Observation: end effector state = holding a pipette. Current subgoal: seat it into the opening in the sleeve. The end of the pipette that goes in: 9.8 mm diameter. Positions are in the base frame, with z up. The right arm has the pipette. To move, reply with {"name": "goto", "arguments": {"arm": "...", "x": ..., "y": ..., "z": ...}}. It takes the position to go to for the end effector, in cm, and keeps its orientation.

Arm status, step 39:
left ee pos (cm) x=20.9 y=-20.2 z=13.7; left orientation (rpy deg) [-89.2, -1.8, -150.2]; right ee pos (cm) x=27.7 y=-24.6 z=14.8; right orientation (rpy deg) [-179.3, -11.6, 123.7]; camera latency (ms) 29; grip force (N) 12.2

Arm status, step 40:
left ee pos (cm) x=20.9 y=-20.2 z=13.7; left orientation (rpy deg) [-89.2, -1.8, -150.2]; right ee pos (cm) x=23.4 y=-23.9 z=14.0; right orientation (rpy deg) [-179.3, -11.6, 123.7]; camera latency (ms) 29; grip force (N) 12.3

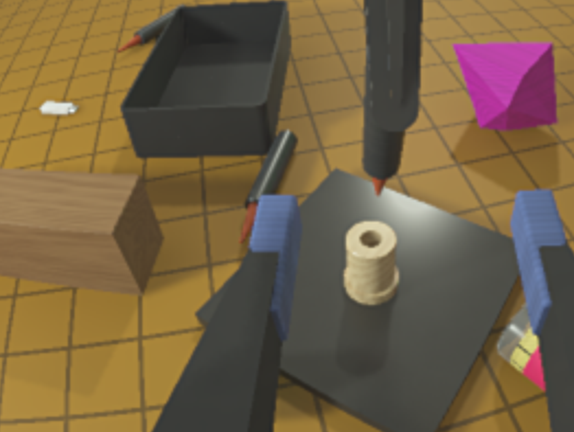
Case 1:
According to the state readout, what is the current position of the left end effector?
x=20.9 y=-20.2 z=13.7
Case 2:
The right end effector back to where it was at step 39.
{"name": "goto", "arguments": {"arm": "right", "x": 27.7, "y": -24.6, "z": 14.8}}
